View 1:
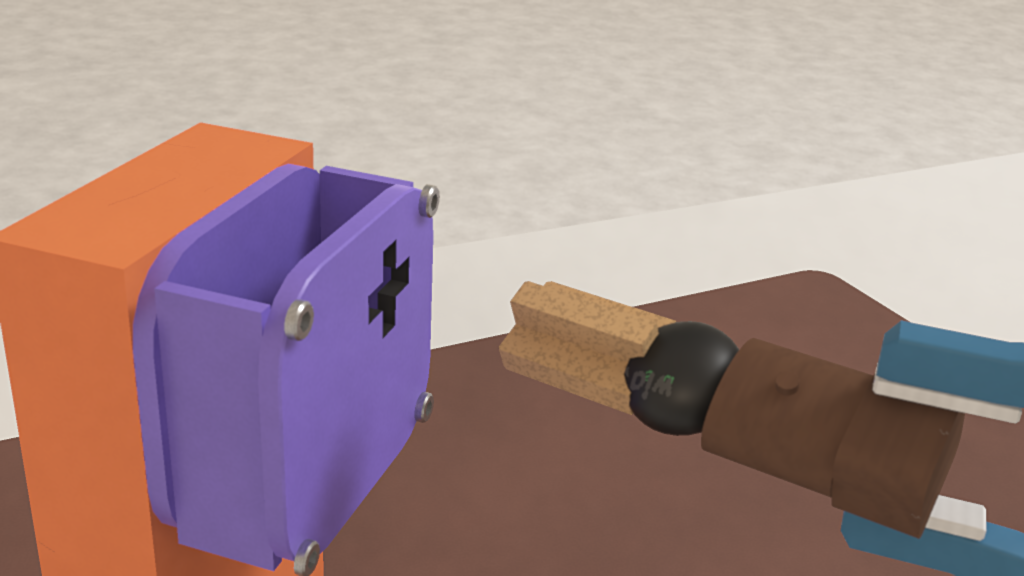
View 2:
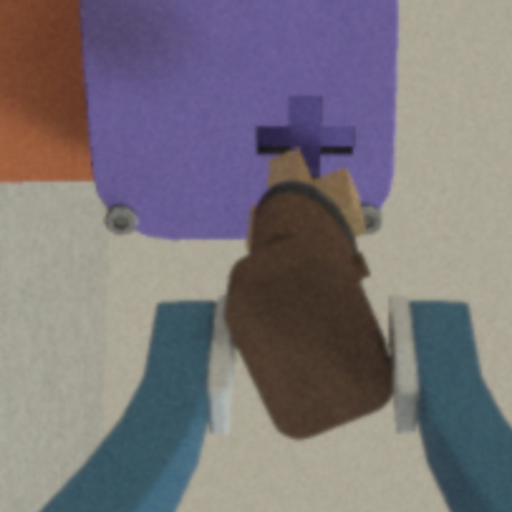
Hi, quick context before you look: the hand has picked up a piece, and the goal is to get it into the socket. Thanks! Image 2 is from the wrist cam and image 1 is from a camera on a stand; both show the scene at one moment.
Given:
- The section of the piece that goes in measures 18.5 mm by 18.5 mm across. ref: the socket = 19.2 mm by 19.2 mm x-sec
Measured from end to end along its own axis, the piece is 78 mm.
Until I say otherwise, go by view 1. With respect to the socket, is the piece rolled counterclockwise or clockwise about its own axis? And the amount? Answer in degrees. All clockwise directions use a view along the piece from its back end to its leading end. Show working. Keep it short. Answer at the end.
Across its leading end, its midline runs from (500, 356) to (548, 291)
Matched to the socket, that would run from (499, 341) to (549, 305)
So it's rolled about 23° counterclockwise
Final answer: counterclockwise, 23°
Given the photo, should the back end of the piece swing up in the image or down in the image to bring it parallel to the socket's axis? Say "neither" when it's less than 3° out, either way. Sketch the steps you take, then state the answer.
Leading end at (525, 323)
50 mm back along its center line: (776, 409)
If it were straight, that would be at (792, 381)
The difference has a component of 29.9 px down in the image
At about 5.8 px/mm, that's 29.9 / 5.8 = 5.2 mm
Its back end leans asin(5.2 / 50) = 6° that way, so its leading end points up in the image
Final answer: up
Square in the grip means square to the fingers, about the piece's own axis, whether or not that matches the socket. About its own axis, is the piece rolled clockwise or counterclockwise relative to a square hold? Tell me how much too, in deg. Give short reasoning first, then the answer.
Across its leading end, its midline runs from (500, 356) to (548, 291)
Square in the fingers, that would run from (499, 341) to (549, 305)
So it's rolled about 23° counterclockwise
Final answer: counterclockwise, 23°
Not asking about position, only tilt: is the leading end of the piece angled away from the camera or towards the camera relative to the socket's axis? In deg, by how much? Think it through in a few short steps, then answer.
If it were straight, the piece would be seen about 75° from end-on
It's seen about 63° from end-on
Its back end leans 75 - 63 = 12° towards the camera, so its leading end points away from the camera
Final answer: away, 12°
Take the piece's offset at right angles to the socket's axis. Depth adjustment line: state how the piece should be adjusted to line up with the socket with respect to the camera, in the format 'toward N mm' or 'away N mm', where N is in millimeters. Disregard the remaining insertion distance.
away 1.5 mm
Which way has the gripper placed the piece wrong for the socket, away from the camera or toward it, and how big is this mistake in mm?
Toward the camera, 1.5 mm.
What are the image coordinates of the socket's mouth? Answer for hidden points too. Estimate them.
(389, 289)
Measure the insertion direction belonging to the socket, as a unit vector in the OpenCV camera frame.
[-0.94, -0.20, 0.27]
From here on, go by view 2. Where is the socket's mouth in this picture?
(305, 140)
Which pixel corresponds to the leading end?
(304, 199)
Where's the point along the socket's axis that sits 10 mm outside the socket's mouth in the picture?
(304, 162)
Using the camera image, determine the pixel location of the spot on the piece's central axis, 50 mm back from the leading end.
(307, 283)
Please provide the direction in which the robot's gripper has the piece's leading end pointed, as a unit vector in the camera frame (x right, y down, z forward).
[-0.01, -0.31, 0.95]
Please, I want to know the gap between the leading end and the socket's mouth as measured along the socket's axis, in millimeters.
28.6 mm
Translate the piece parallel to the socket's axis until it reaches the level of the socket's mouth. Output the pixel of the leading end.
(305, 132)
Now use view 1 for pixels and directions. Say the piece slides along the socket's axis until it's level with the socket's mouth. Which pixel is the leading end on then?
(385, 293)
